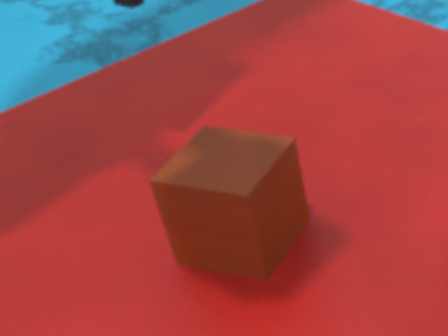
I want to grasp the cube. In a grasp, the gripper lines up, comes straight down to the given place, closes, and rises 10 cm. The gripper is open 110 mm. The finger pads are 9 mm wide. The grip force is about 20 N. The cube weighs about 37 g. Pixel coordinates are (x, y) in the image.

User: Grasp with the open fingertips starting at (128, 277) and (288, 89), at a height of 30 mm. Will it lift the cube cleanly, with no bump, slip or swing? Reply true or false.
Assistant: true
